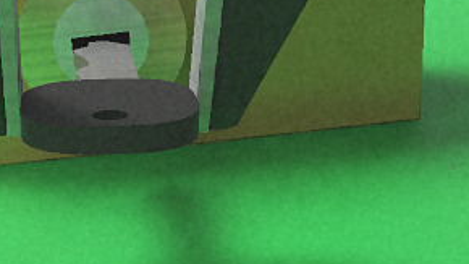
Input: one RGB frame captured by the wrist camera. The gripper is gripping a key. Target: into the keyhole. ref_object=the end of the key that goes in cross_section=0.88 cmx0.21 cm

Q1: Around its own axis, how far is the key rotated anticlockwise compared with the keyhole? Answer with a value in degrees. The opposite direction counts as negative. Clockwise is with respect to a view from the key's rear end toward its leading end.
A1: -5
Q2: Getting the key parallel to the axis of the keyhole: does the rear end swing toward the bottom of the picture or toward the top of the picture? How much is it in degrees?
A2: 0°
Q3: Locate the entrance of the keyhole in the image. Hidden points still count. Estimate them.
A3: (100, 42)
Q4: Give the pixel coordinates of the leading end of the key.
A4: (98, 48)
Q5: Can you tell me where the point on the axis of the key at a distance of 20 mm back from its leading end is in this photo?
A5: (103, 81)
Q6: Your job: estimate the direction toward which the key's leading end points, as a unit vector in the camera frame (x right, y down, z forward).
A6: [0.04, -0.40, 0.92]
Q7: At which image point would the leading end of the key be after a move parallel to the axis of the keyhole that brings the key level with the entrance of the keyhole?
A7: (96, 40)
